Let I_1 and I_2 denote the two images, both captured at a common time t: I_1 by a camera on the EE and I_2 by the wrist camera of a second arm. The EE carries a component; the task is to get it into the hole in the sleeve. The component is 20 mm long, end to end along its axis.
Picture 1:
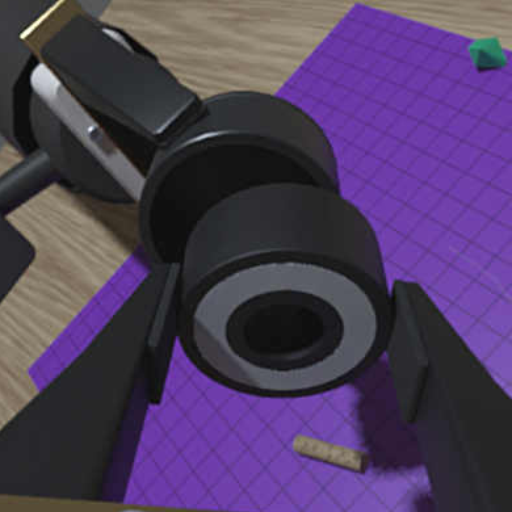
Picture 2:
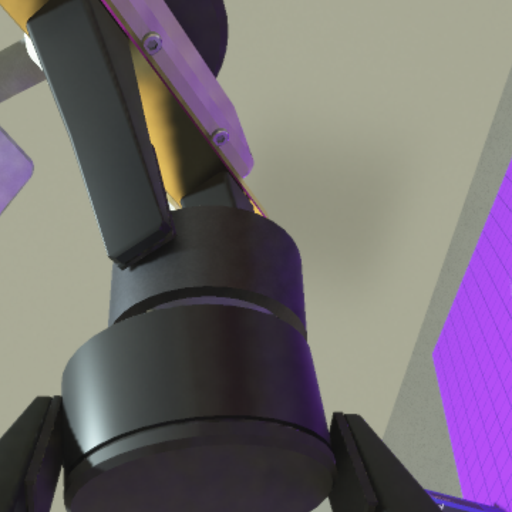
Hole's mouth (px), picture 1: (240, 230)
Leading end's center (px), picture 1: (282, 266)
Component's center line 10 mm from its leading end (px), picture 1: (283, 298)
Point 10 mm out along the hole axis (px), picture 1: (237, 254)
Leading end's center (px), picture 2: (205, 348)
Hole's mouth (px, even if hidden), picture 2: (186, 381)
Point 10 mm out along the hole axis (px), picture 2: (181, 338)
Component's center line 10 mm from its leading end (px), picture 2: (205, 309)
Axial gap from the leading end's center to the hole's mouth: 12.7 mm
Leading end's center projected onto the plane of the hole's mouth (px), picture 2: (212, 400)
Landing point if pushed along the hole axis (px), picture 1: (282, 235)

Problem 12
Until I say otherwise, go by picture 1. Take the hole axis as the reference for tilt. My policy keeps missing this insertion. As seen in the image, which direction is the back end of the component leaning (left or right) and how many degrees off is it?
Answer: Right, 2.2 degrees

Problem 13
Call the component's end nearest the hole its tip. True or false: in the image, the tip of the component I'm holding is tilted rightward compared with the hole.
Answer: False

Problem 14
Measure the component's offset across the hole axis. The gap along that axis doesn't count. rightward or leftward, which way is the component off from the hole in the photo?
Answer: rightward

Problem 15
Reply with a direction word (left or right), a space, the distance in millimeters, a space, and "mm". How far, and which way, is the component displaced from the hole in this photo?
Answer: right 9.8 mm

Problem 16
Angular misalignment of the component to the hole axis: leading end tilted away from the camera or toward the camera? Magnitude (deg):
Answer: 6.3 degrees toward

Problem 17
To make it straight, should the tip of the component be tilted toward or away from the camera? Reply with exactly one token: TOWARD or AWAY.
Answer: AWAY

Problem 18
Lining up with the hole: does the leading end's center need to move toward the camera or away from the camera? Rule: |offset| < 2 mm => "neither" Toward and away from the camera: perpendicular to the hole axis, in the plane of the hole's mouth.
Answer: neither
